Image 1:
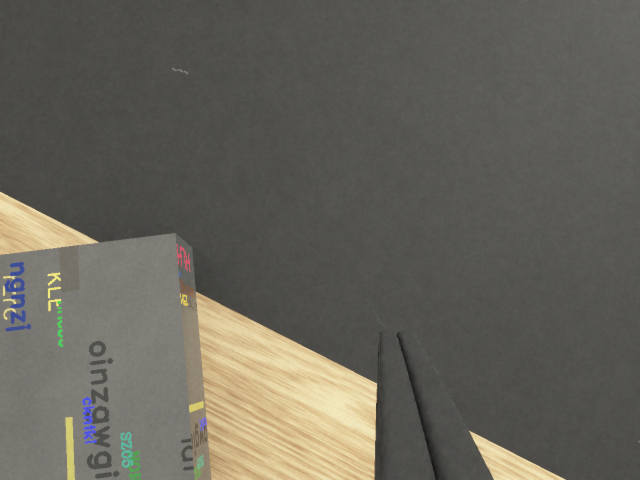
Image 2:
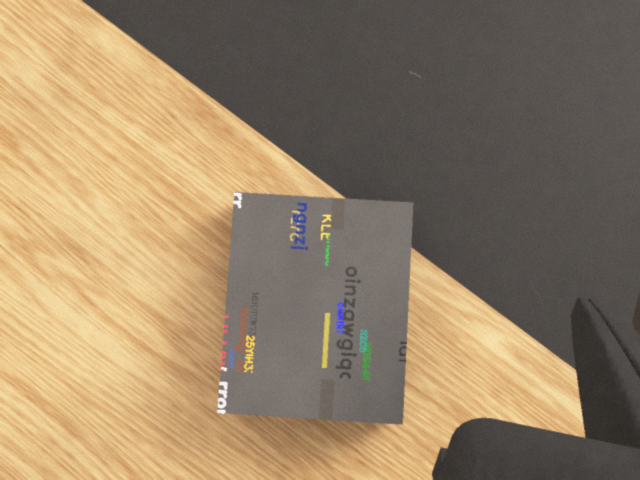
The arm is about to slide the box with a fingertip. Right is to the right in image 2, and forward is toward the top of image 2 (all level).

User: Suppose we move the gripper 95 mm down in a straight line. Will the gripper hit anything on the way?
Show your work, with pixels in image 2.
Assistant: Path of the gripper's tip: [583, 306] to [518, 308]
Height above the table: 88 mm to -7 mm
After 86 mm, a finger hits the table at [525, 314].
Answer: Yes
